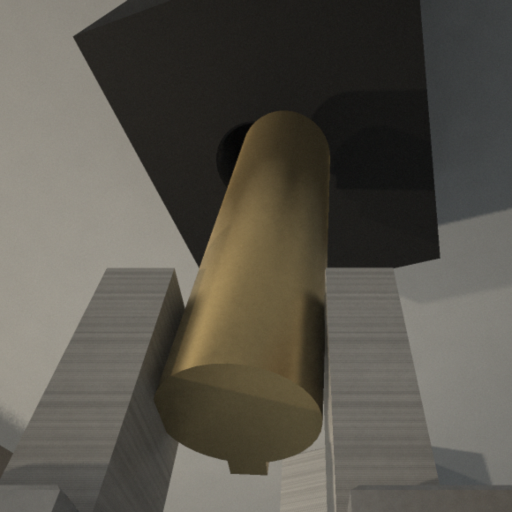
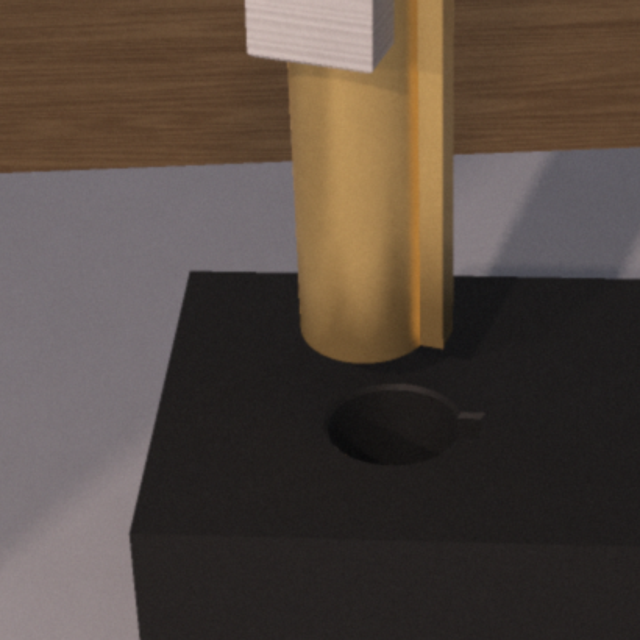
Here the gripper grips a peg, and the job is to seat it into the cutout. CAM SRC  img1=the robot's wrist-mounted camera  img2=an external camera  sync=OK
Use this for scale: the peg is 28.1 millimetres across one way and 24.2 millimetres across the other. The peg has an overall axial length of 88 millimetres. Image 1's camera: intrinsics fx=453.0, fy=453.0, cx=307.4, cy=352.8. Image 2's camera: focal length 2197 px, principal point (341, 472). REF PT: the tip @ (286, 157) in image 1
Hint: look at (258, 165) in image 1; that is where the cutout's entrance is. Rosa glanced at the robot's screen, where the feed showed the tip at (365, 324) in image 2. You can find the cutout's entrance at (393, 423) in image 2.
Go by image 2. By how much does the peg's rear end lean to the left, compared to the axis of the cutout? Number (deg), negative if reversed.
0.5

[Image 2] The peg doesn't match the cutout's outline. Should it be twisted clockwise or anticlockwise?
anticlockwise

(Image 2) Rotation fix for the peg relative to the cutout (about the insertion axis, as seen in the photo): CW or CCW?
CCW

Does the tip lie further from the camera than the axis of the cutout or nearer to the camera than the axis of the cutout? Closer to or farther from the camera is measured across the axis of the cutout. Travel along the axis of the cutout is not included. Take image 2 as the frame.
Further

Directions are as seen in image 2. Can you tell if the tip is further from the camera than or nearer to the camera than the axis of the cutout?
Further

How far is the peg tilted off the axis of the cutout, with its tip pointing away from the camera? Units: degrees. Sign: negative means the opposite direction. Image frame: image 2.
2.4

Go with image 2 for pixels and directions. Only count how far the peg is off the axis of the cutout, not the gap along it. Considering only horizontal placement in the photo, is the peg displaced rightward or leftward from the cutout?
It's displaced leftward.

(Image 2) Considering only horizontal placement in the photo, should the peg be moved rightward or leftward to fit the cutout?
It should be moved rightward.

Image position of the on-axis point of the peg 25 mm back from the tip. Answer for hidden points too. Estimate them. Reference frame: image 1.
(278, 202)

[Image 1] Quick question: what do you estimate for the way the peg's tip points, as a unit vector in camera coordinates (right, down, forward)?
[0.05, -0.73, 0.69]

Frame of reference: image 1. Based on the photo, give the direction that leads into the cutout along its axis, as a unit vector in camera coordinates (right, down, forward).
[0.00, -0.72, 0.69]

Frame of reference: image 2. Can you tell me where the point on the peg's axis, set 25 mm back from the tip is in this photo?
(362, 210)

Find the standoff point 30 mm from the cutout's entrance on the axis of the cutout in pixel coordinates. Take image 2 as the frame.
(392, 286)

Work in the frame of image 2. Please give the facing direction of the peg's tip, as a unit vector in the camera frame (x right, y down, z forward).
[0.03, 0.77, 0.63]

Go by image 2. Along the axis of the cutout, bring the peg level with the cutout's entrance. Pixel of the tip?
(366, 388)

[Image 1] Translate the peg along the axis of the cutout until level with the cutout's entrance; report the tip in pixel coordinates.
(288, 137)
